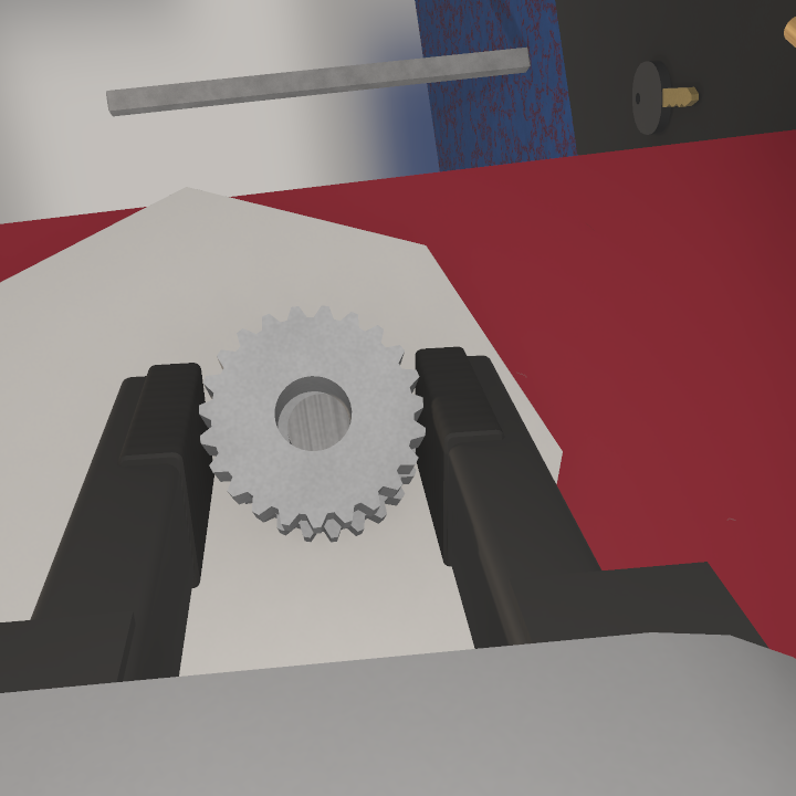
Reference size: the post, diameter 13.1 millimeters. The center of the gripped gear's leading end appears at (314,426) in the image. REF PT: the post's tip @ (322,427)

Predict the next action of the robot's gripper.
Move the gripped gear 1.6 mm to the right. Then guide it straight on.
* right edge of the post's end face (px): (357,428)
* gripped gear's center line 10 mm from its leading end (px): (313,414)
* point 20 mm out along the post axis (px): (322,402)
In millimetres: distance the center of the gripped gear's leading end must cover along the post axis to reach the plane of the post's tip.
Can't tell exactly when looking along the axis: about 0 to 15 mm. A look from the side would help.
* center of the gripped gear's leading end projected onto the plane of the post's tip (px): (314,428)
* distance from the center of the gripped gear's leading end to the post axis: 1.6 mm
